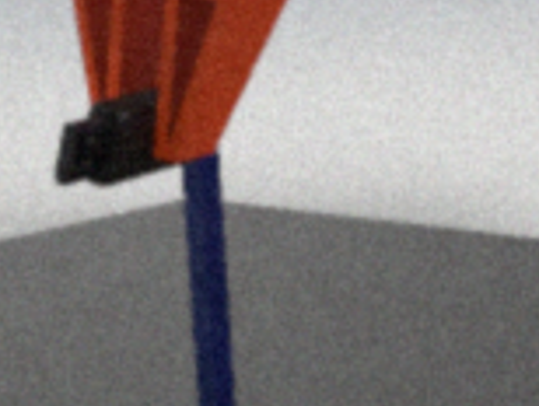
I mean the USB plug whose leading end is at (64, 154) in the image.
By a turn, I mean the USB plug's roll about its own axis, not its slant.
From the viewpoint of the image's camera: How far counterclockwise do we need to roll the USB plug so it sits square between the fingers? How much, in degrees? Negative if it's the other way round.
6

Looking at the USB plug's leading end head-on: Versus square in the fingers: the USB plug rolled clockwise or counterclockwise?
clockwise

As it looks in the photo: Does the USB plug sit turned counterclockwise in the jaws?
no

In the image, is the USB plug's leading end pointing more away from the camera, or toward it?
toward
